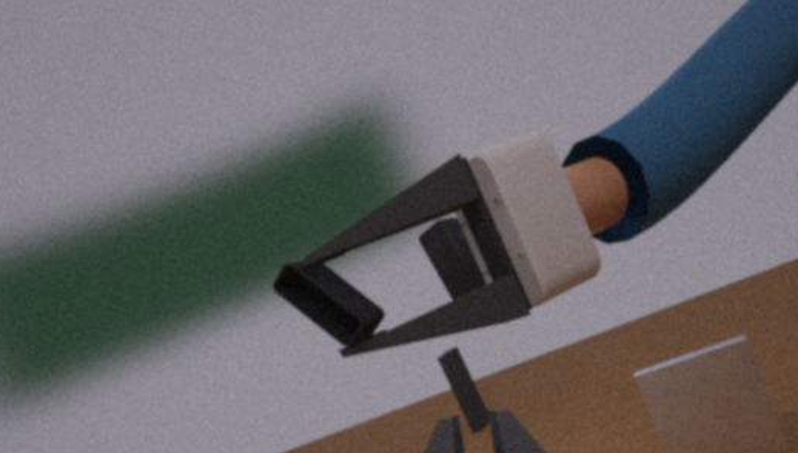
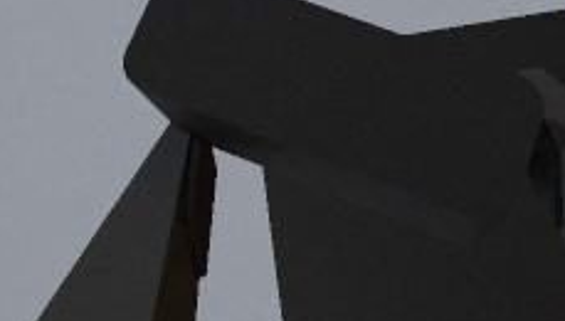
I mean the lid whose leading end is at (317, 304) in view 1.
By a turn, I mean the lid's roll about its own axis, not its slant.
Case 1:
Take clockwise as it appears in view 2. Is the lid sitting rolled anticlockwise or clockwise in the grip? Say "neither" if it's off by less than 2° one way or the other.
Clockwise
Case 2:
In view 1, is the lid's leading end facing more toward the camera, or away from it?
Toward
